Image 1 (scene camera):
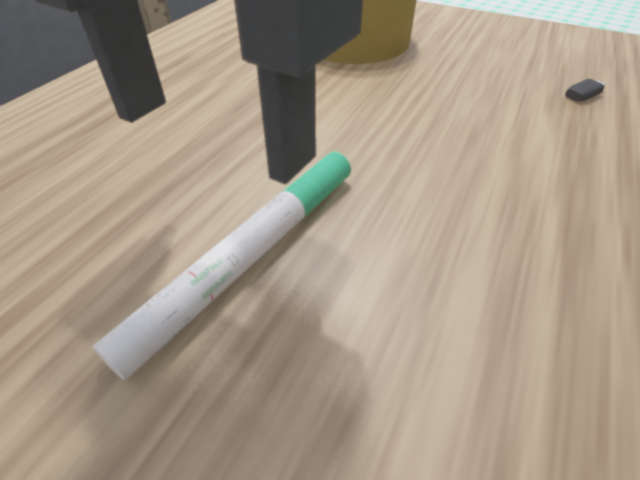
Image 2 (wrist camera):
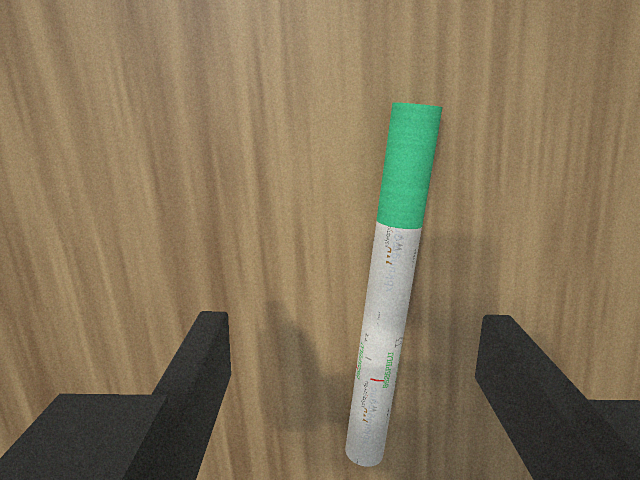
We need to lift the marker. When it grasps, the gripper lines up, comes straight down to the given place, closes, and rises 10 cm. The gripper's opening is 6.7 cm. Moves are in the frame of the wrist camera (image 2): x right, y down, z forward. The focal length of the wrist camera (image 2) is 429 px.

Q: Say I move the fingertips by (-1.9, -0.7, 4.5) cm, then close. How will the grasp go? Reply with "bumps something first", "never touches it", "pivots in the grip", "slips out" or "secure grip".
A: bumps something first

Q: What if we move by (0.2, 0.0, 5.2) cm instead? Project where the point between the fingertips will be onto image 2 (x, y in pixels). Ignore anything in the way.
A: (349, 312)

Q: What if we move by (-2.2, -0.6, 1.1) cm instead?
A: (275, 314)

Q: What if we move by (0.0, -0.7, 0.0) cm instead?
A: (352, 320)
